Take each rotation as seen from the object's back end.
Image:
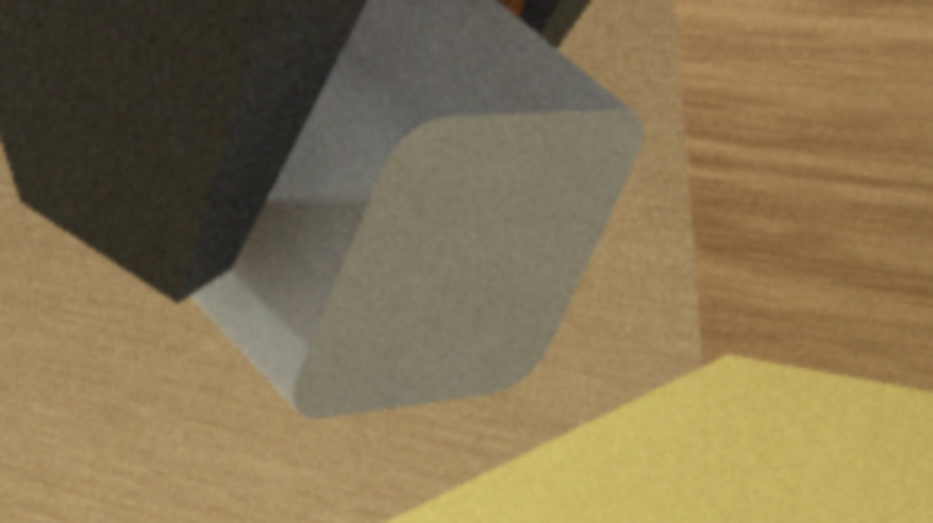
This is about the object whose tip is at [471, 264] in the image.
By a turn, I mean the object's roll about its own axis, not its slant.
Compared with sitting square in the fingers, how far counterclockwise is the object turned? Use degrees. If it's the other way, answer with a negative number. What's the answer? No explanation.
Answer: +13
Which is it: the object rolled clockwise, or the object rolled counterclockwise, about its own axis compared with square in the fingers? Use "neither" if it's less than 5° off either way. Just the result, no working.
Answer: Counterclockwise
